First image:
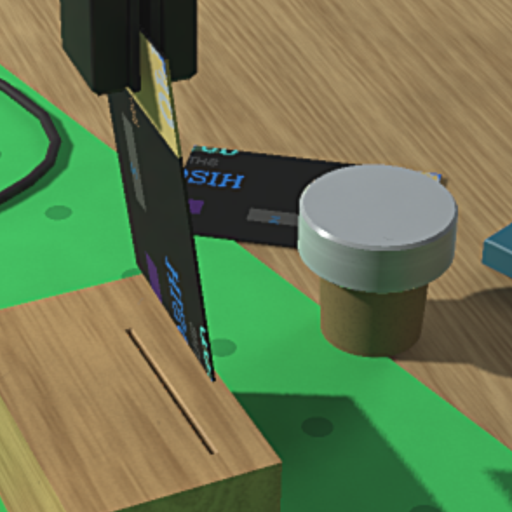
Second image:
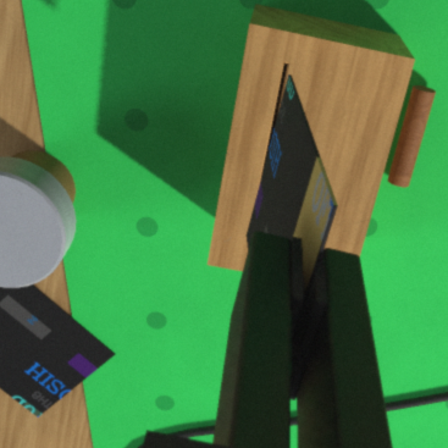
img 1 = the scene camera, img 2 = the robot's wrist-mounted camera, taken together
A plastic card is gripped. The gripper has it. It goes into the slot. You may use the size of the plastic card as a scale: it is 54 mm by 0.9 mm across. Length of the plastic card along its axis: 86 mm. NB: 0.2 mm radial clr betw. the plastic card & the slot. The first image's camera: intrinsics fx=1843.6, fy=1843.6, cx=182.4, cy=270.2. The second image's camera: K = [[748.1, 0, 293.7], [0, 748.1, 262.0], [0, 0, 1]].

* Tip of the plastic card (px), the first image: (174, 320)
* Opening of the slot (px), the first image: (169, 388)
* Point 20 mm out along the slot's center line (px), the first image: (168, 324)
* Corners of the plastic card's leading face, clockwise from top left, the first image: (138, 268), (141, 267), (213, 378), (210, 379)
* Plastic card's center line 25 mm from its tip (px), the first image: (160, 236)
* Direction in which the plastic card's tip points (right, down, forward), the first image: [0.13, 0.81, 0.58]
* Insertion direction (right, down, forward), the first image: [0.01, 0.82, 0.57]
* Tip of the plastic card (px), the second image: (267, 159)
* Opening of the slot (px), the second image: (269, 143)
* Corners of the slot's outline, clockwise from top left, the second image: (283, 66), (287, 67), (257, 214), (253, 213)
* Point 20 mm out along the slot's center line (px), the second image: (267, 164)
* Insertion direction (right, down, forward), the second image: [0.00, -0.46, 0.89]
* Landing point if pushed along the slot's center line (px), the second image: (269, 136)
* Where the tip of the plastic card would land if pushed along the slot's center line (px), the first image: (175, 393)
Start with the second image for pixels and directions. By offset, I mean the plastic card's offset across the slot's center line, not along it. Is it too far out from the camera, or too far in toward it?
Too far in toward the camera, 2.6 mm.
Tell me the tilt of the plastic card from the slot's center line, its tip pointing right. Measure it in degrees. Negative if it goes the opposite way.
-6
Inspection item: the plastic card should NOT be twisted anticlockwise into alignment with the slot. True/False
False
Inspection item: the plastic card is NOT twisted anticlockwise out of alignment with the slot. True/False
True
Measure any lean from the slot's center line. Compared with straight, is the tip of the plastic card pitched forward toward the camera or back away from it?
The tip is pitched forward toward the camera.
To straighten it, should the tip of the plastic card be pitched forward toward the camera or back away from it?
The tip should be pitched back away from the camera.
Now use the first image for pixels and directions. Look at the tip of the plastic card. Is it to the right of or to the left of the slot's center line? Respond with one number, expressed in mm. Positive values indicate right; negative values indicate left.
1.5
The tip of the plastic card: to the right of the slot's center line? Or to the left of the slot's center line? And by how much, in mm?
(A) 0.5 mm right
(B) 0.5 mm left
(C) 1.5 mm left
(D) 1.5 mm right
D
